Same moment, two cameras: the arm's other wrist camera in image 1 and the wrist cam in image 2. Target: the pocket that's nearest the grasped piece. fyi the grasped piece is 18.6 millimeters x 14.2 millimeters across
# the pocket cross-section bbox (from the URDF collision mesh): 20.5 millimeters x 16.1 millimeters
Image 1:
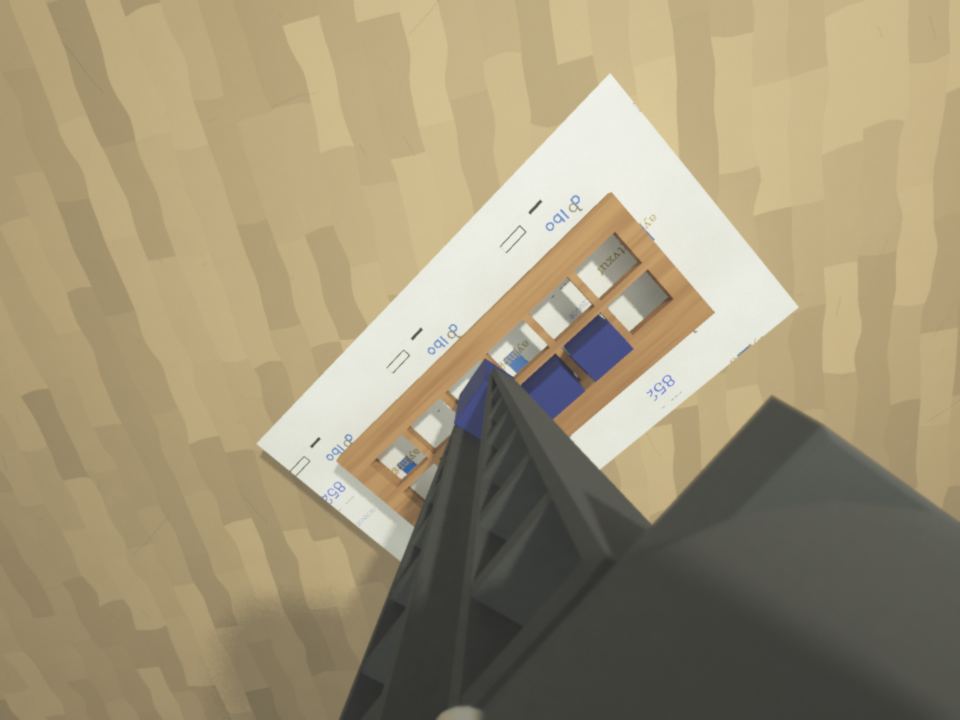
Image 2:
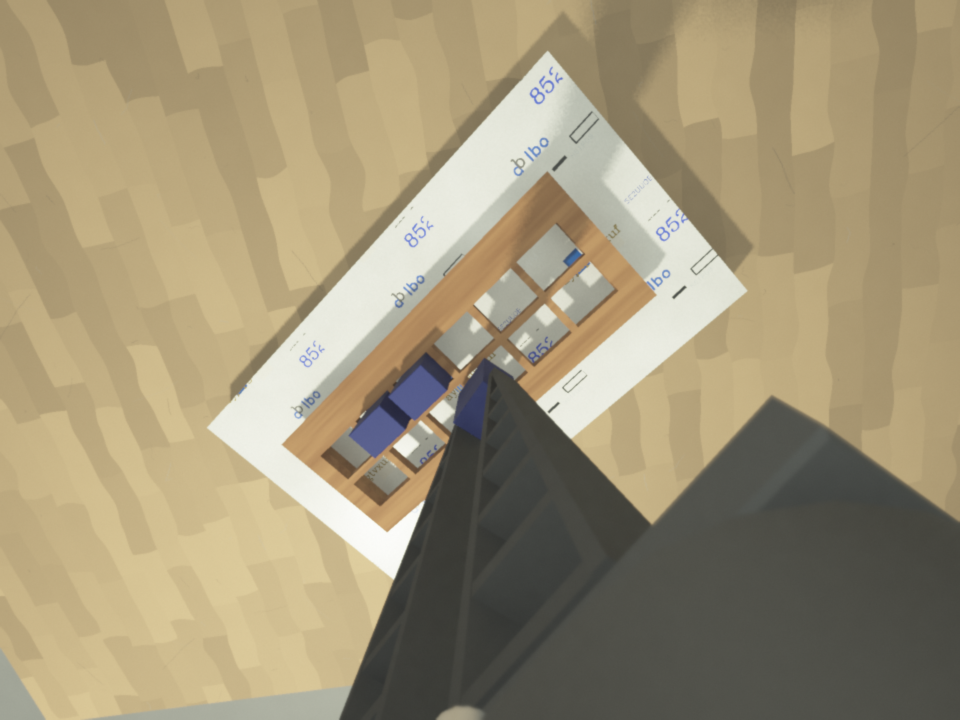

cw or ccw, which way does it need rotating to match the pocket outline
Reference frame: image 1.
cw
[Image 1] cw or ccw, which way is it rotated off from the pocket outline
ccw
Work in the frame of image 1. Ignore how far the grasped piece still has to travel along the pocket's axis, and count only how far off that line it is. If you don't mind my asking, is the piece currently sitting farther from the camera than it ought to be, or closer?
closer
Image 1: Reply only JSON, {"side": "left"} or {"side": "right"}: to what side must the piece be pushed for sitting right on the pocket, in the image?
{"side": "left"}
